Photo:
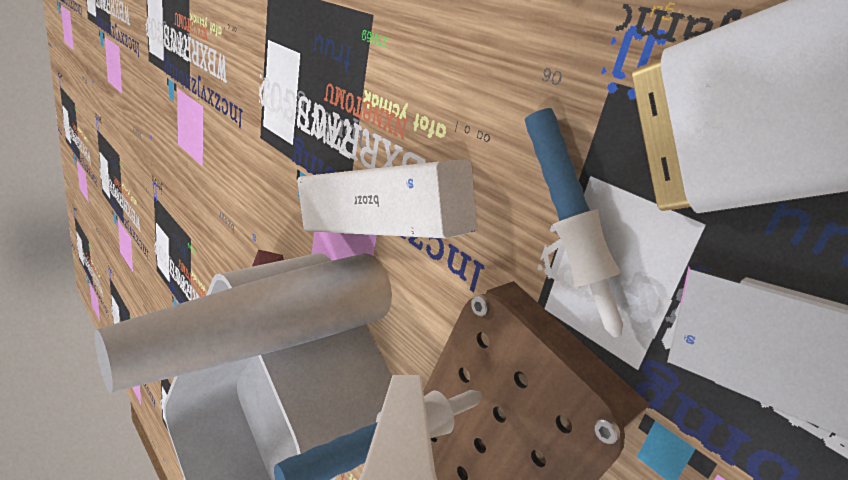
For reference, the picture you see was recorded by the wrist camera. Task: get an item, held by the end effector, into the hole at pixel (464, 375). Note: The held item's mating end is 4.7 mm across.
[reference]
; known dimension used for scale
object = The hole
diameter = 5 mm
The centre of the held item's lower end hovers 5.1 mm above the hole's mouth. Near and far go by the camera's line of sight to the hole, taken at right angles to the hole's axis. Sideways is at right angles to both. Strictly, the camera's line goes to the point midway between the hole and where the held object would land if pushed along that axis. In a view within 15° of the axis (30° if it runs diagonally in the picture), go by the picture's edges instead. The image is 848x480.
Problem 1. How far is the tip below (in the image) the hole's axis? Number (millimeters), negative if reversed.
7.2
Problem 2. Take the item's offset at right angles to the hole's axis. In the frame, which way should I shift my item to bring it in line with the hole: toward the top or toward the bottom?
top
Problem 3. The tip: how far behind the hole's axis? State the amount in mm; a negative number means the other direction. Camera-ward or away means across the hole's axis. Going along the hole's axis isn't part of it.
-8.2
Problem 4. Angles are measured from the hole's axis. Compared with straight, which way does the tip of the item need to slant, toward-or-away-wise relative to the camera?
Away from the camera
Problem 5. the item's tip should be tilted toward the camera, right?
no
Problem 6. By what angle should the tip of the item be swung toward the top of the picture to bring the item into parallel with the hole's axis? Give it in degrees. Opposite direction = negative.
4
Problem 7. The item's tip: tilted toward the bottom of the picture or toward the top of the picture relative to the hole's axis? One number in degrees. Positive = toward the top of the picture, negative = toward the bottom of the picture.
-4
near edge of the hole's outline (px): [468, 372]
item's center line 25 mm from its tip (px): [411, 424]
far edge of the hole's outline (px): [459, 377]
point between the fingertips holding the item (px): [407, 418]
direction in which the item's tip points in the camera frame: [0.80, -0.14, 0.59]
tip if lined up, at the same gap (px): [453, 380]
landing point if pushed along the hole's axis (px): [490, 388]
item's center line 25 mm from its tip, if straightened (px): [416, 429]
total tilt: 5 deg
